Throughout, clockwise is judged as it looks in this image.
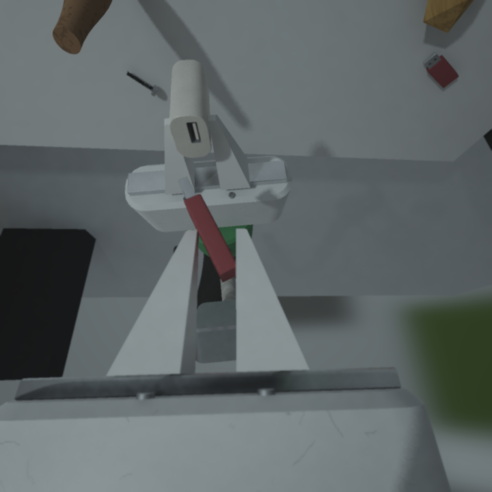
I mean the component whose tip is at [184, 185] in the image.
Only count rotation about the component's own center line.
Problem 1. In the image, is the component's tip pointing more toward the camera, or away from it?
Away
